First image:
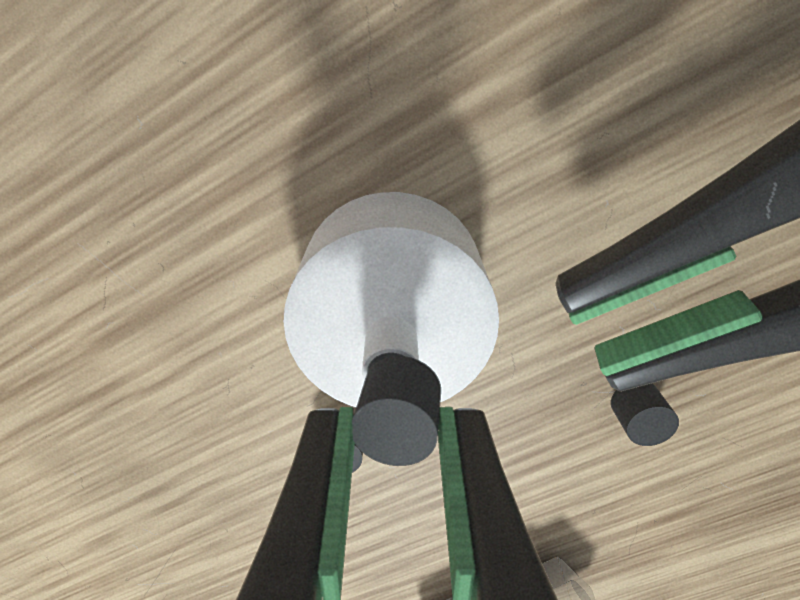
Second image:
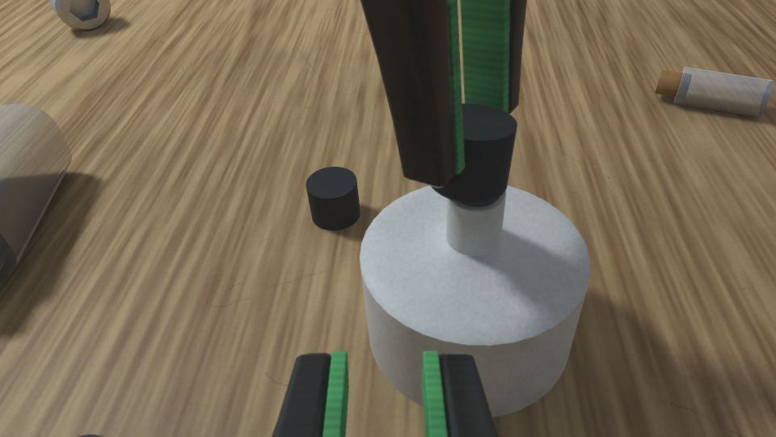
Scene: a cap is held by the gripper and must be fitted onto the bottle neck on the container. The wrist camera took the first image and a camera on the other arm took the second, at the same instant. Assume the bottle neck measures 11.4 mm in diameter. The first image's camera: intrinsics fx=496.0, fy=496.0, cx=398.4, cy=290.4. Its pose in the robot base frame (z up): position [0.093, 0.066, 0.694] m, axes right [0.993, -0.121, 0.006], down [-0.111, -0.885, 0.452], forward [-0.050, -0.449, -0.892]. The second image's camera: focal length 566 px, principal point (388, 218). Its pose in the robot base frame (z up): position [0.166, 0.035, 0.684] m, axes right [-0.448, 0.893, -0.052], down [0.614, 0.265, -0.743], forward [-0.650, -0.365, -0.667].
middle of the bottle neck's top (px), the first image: (390, 372)
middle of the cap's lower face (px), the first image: (402, 387)
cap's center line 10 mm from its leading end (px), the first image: (395, 423)
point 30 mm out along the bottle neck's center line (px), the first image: (388, 499)
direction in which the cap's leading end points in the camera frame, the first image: [0.13, -0.45, 0.88]
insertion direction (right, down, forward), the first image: [-0.01, -0.45, 0.89]
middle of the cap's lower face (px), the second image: (467, 182)
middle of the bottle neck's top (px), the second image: (476, 191)
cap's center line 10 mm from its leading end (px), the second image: (473, 134)
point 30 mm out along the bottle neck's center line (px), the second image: (486, 44)
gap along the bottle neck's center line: 3.5 mm
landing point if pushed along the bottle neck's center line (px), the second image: (466, 196)
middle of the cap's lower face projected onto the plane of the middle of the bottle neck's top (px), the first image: (402, 376)
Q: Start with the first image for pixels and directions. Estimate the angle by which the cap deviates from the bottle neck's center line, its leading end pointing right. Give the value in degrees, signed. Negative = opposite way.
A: 8
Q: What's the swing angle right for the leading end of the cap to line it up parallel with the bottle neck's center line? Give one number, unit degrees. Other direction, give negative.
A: -8
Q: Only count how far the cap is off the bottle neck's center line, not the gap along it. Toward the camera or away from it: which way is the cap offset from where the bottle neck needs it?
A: Away
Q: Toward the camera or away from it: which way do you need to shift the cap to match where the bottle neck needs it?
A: Toward
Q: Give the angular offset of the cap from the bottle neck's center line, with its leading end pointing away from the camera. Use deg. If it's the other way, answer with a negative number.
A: 0
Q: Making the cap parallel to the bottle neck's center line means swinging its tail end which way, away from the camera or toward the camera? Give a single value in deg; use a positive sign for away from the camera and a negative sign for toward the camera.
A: 0
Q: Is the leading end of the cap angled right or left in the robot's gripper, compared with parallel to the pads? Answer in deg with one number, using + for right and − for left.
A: 8
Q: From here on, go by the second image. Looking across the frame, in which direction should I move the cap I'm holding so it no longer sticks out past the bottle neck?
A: To the right.
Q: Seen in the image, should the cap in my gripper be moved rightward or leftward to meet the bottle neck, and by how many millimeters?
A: Rightward, 1.8 mm
